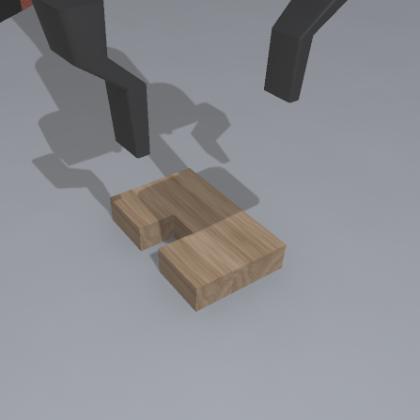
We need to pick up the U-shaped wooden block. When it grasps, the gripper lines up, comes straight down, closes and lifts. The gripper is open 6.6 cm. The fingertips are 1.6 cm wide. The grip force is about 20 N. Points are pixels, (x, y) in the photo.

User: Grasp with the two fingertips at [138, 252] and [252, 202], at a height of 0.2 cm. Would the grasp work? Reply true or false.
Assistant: true
